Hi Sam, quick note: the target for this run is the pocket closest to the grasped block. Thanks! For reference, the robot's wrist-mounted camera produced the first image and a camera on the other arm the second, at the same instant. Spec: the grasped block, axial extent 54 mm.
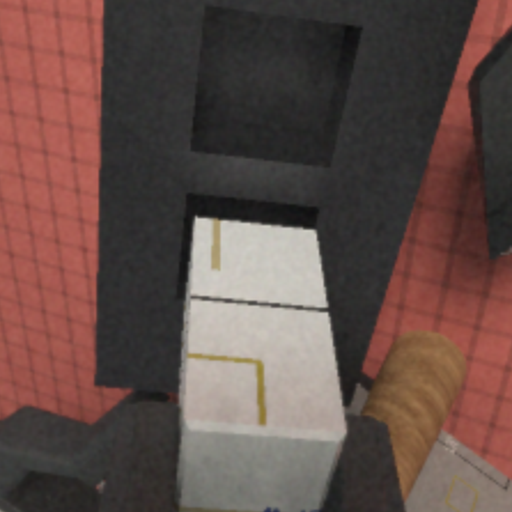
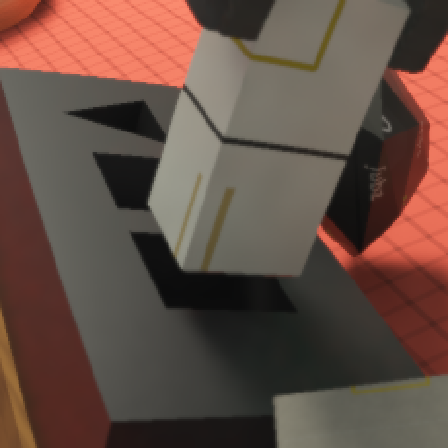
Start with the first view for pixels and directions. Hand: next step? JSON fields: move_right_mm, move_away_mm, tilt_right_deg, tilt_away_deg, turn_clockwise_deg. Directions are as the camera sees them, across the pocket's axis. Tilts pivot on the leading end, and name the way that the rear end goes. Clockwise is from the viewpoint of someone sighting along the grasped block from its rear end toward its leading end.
{"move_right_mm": -0.4, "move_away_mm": 0.4, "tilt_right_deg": 0, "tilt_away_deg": 0, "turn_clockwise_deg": 0}
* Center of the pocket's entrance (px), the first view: [244, 255]
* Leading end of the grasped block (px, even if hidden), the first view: [247, 270]
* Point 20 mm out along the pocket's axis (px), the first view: [246, 317]
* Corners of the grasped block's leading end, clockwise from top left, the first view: [199, 219], [309, 231], [290, 315], [189, 306]
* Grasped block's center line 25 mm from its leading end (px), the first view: [250, 354]
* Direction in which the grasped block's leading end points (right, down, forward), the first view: [-0.02, -0.65, 0.76]
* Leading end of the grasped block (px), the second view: [220, 242]
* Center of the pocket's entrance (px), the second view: [211, 270]
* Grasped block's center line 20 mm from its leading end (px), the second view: [253, 145]
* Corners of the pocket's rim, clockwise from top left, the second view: [128, 231], [250, 238], [298, 312], [165, 308]
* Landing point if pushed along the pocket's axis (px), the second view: [212, 268]
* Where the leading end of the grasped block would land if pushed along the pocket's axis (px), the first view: [246, 253]
